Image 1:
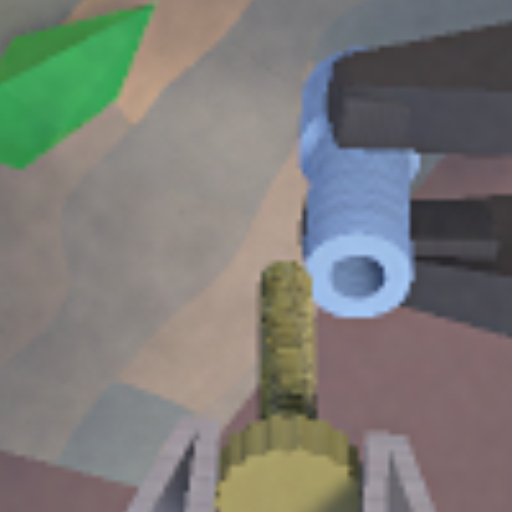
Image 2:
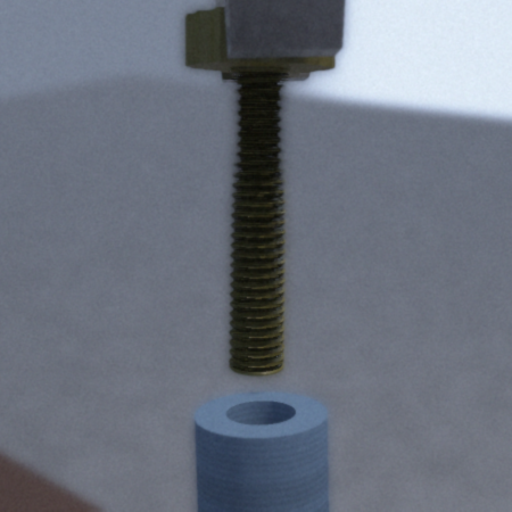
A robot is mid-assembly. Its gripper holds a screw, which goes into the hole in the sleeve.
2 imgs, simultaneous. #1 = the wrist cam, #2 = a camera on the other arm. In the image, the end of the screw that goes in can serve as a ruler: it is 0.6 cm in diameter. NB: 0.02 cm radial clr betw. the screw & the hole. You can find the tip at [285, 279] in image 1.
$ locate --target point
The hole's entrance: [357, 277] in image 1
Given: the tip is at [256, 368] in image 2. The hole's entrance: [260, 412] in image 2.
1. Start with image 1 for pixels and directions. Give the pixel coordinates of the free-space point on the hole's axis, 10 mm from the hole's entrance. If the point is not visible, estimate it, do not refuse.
[356, 336]
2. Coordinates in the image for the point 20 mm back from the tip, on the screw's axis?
[287, 400]
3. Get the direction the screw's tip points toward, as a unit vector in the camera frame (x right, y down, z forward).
[-0.02, -0.73, 0.68]
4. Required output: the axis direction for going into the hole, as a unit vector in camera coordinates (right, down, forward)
[0.03, -0.75, 0.66]
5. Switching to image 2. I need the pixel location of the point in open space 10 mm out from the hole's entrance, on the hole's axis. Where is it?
[258, 304]
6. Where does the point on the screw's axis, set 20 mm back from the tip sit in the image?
[258, 170]
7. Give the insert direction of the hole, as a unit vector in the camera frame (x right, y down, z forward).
[0.02, 0.99, 0.11]
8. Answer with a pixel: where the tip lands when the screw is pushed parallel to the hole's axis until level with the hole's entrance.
[256, 385]
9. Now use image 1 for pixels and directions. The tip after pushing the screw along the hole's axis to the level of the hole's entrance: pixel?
[286, 269]
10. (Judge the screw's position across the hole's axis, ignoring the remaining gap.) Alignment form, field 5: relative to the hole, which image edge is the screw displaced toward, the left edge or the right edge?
Left edge
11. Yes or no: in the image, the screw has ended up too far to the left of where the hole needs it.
Yes
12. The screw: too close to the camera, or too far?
Too close
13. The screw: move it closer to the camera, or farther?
Farther
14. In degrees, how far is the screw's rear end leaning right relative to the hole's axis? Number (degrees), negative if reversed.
3
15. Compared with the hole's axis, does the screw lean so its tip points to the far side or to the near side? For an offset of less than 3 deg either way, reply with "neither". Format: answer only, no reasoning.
neither
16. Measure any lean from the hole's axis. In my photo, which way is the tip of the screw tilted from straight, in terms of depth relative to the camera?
Away from the camera
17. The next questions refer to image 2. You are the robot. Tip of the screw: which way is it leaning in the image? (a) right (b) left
b
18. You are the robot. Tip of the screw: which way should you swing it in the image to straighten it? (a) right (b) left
a
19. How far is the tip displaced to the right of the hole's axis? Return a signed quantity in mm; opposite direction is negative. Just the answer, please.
-0.3
